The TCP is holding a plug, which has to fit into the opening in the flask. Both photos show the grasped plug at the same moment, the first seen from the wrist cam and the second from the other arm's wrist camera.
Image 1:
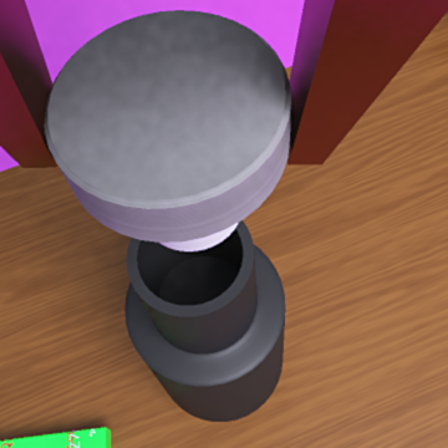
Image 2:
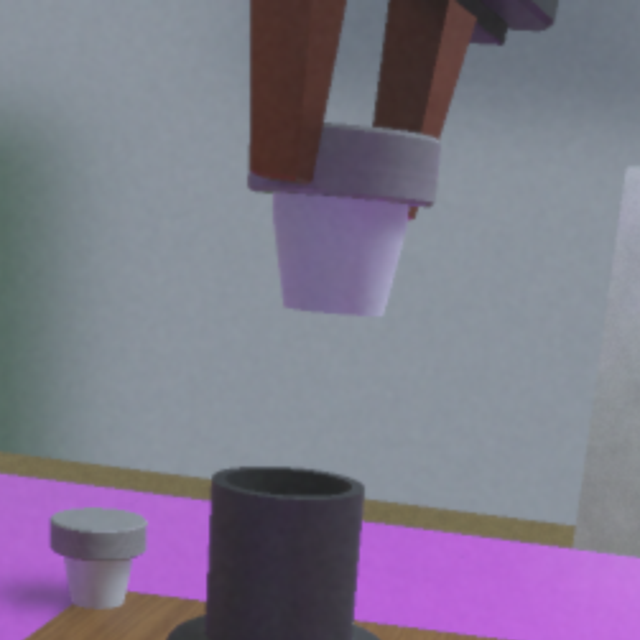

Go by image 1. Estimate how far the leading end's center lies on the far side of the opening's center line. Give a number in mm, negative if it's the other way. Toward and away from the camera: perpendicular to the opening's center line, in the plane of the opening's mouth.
-7.4

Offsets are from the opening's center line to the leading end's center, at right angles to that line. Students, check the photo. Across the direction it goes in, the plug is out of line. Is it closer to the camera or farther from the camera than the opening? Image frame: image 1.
Closer

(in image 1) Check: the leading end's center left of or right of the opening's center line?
Right

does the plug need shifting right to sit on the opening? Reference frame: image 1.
no

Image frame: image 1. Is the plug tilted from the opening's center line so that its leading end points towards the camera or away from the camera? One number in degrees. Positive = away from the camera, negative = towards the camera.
0
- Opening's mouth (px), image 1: [189, 253]
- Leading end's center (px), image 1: [191, 203]
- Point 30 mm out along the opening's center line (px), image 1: [176, 208]
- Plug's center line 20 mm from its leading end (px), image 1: [180, 158]
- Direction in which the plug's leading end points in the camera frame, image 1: [0.10, 0.53, 0.84]
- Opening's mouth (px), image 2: [288, 481]
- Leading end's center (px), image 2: [333, 310]
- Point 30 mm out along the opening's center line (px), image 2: [296, 363]
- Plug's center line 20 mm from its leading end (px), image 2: [339, 225]
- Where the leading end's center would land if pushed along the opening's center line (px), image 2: [320, 483]
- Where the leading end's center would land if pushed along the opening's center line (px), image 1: [208, 271]

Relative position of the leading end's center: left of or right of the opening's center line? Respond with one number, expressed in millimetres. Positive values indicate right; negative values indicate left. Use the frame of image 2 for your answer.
8.3

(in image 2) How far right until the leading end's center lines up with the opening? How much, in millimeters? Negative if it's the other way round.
-8.3
